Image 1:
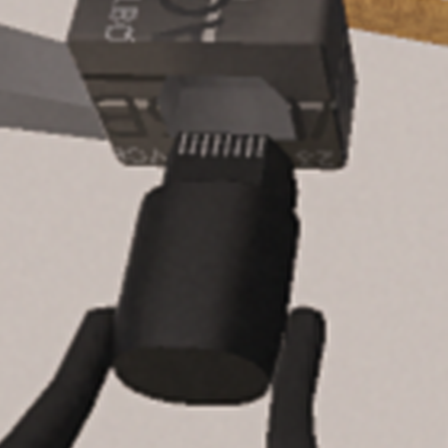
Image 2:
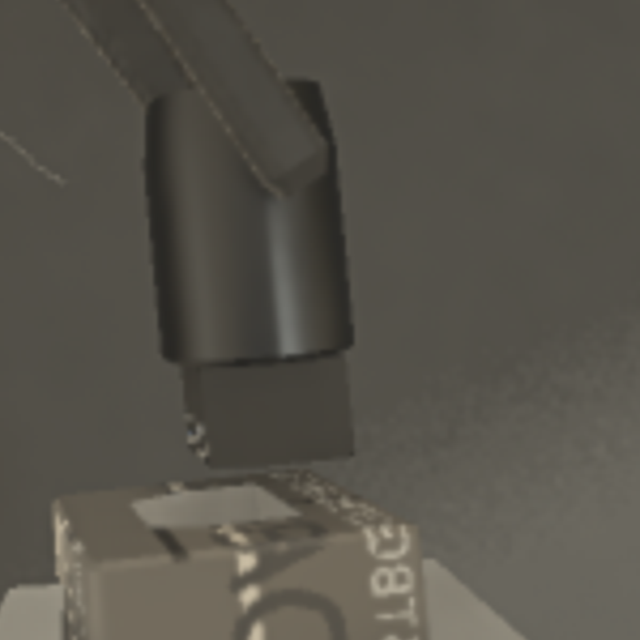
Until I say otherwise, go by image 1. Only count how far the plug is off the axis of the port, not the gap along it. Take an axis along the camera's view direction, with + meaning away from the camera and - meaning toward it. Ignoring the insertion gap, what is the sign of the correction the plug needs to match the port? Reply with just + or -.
-
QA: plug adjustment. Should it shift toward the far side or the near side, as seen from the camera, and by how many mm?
Near side, 5.7 mm
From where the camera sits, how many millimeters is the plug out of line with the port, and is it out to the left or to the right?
2.5 mm, to the right
